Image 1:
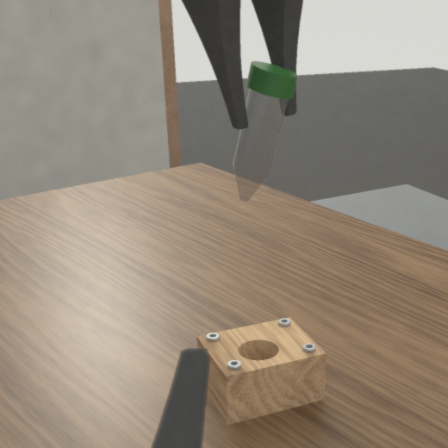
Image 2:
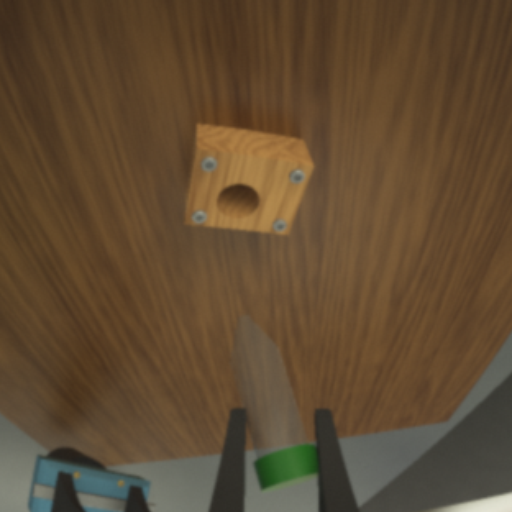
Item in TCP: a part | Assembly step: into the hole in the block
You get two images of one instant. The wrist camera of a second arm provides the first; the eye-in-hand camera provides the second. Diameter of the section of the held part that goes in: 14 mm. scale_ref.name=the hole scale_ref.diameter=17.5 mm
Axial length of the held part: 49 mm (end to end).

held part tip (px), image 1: [244, 199]
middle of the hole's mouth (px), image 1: [258, 349]
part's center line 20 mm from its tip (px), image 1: [255, 149]
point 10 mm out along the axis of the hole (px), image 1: [258, 329]
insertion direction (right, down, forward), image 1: [-0.04, 0.88, 0.48]
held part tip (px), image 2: [243, 318]
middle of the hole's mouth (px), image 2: [238, 201]
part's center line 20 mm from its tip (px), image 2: [261, 380]
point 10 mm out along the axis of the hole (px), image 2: [239, 215]
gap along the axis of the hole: 65.5 mm
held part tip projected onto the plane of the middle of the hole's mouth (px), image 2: [230, 192]
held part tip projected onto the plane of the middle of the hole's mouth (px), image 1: [246, 347]
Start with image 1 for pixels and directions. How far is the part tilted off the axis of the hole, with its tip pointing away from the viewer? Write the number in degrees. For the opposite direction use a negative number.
3
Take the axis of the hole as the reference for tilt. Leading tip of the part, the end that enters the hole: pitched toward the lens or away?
Away
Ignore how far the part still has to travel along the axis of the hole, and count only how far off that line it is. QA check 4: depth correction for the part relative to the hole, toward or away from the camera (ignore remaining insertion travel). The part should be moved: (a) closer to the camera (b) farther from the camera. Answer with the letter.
a
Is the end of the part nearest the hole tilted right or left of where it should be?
left
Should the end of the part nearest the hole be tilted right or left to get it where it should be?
right
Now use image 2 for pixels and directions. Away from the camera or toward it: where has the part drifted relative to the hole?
Toward it
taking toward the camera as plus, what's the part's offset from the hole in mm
+4.7 mm
